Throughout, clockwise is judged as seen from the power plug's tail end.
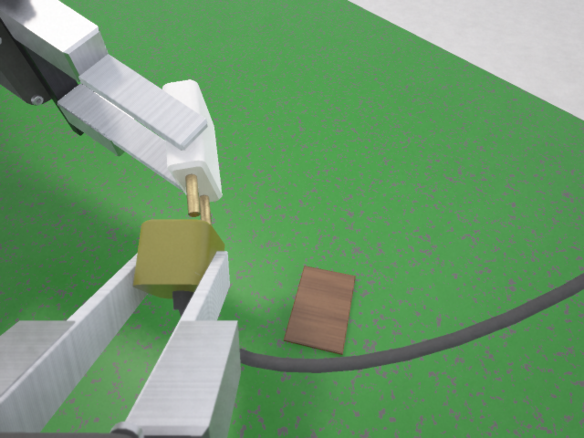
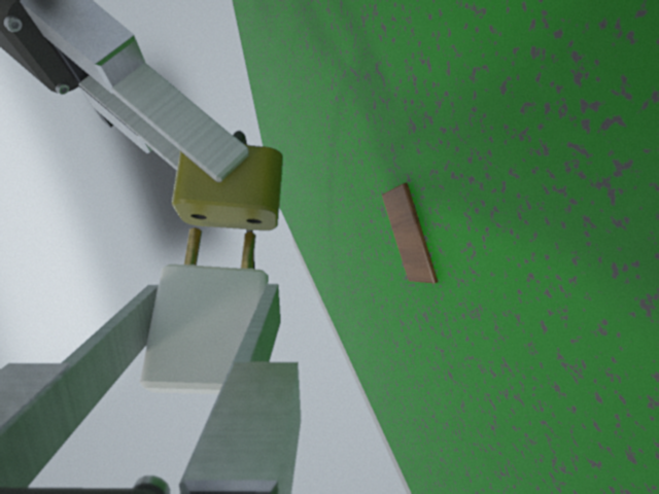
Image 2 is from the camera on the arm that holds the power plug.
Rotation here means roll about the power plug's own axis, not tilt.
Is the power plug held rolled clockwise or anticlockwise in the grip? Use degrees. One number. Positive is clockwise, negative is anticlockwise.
+9.8
